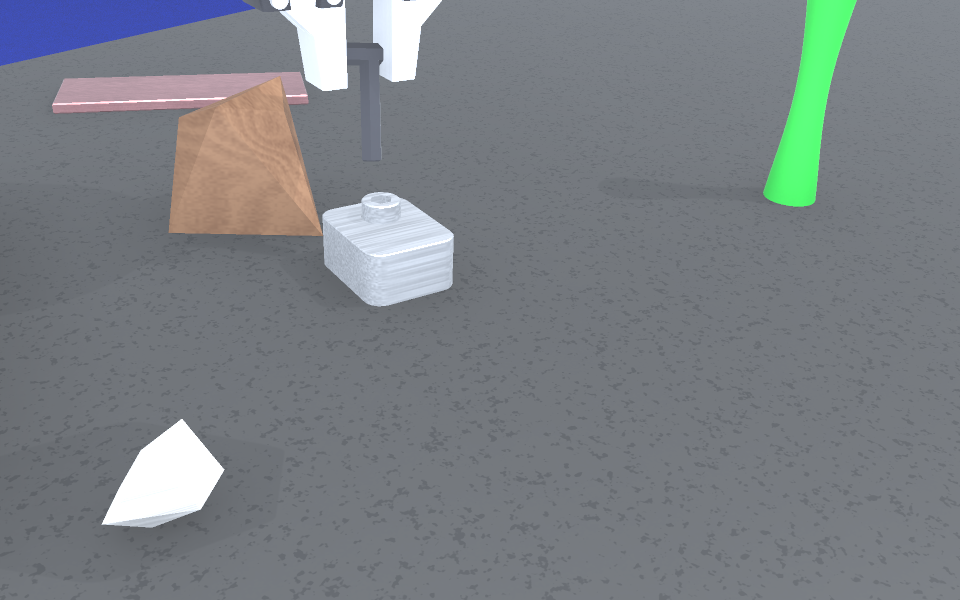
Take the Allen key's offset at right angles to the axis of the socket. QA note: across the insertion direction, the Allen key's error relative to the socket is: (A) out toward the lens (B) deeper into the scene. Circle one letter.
B
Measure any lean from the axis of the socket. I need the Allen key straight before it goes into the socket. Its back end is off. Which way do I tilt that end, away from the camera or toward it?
Toward the camera.
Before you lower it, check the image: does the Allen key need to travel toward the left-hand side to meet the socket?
No
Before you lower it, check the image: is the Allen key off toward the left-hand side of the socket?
Yes
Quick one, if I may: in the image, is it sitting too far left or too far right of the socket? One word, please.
left
